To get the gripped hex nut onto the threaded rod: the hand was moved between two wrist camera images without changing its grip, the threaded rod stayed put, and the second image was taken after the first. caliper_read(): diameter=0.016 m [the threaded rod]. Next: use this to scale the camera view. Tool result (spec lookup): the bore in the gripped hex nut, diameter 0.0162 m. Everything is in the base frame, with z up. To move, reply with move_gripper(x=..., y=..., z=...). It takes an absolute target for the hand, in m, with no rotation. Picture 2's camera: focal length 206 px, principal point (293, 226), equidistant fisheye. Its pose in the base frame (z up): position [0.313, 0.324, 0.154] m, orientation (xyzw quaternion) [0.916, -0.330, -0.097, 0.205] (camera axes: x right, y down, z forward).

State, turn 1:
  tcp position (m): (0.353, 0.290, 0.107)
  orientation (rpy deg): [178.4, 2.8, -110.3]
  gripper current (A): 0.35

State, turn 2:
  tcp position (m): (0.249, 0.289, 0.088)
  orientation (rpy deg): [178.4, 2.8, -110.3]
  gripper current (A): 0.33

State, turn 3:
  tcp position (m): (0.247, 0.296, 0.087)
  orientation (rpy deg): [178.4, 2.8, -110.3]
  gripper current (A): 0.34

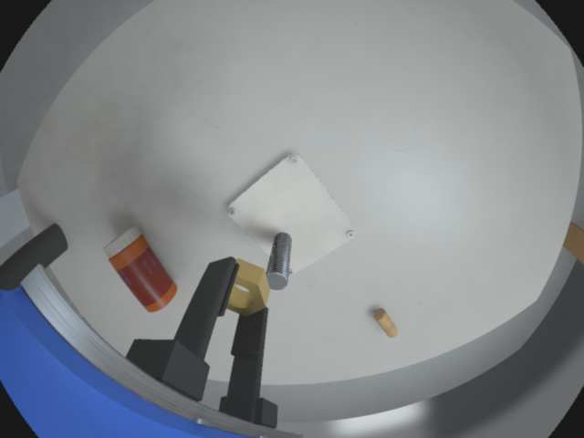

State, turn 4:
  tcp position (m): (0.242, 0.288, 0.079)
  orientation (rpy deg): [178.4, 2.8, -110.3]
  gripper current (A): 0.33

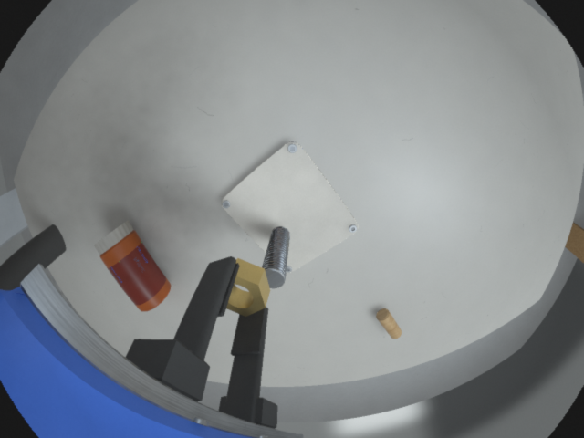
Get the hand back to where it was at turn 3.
move_gripper(x=0.247, y=0.296, z=0.087)
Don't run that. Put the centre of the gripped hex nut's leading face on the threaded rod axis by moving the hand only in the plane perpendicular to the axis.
move_gripper(x=0.248, y=0.275, z=0.079)
